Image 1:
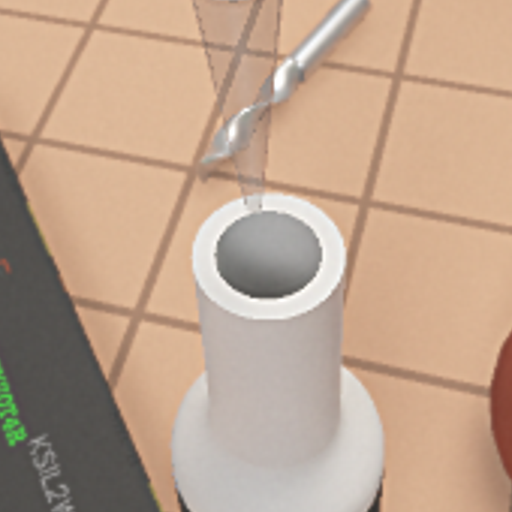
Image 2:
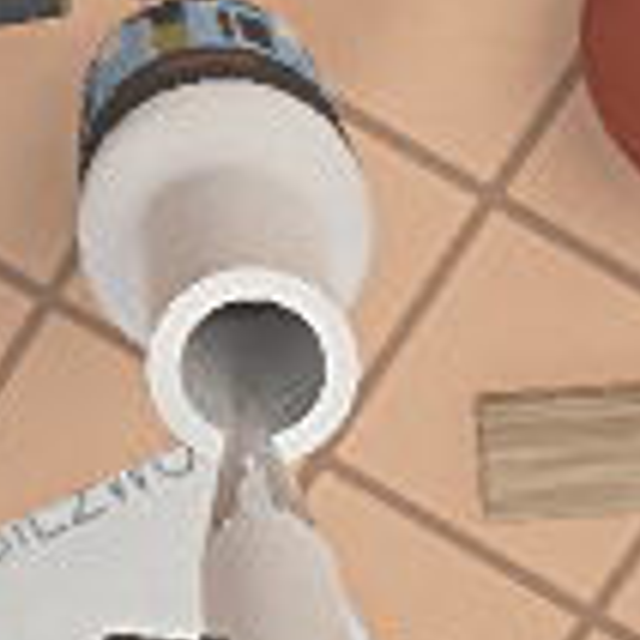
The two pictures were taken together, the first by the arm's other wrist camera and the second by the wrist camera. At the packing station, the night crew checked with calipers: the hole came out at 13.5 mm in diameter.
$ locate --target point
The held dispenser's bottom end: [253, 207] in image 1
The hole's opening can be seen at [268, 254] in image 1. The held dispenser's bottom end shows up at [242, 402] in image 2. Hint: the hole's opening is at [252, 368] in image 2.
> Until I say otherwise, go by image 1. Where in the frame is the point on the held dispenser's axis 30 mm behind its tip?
[239, 25]
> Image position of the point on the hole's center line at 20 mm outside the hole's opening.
[263, 149]
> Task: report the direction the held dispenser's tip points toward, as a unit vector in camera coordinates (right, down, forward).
[0.07, 0.70, 0.71]
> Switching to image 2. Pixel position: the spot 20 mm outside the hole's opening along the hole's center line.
[267, 444]
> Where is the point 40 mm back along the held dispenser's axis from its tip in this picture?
[269, 586]
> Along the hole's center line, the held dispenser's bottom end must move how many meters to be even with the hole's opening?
0.0099 m
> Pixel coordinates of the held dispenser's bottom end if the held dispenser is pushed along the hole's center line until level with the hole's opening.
[236, 367]
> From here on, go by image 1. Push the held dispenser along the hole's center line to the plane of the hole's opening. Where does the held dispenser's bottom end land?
[256, 256]
